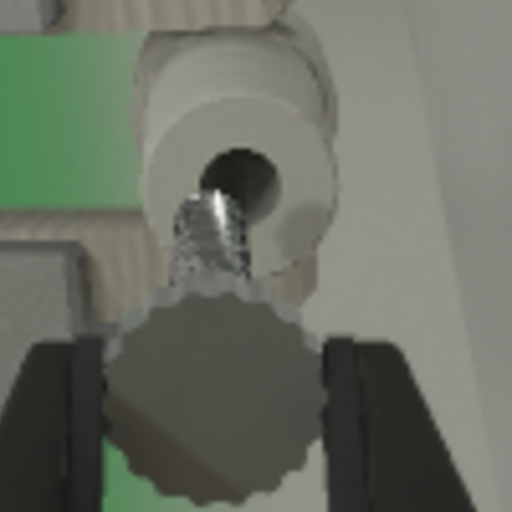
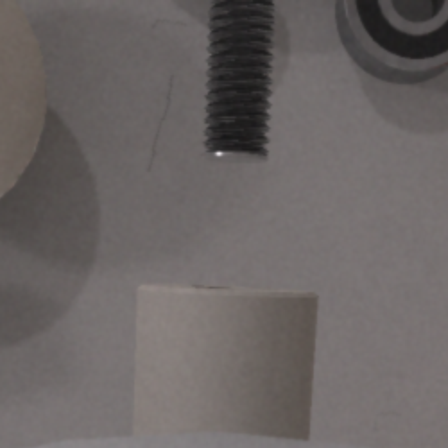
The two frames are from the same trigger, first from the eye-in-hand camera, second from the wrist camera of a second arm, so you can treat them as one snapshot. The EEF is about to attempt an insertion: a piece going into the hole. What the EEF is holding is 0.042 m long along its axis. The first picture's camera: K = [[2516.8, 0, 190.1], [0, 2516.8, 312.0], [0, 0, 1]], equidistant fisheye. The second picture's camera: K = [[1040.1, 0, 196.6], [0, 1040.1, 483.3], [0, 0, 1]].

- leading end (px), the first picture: (209, 226)
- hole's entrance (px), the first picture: (240, 188)
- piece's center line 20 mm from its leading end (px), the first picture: (211, 299)
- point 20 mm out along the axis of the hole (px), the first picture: (245, 253)
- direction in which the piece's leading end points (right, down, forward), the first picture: [0.00, -0.29, 0.96]
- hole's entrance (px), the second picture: (228, 288)
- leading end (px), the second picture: (235, 160)
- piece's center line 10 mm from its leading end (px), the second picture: (241, 36)
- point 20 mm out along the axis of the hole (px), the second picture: (239, 54)
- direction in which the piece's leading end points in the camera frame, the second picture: [-0.04, 0.98, 0.21]
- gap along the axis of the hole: 11.0 mm
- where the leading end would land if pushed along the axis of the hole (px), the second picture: (229, 288)
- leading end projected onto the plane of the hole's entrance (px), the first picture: (208, 192)
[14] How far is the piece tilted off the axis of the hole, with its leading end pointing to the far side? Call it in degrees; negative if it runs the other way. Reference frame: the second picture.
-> 0
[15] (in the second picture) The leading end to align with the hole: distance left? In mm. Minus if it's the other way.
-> 0.1
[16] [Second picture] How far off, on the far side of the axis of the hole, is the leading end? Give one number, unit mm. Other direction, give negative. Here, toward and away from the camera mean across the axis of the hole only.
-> -2.6
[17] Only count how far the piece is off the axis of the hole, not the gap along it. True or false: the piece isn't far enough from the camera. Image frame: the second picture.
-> True
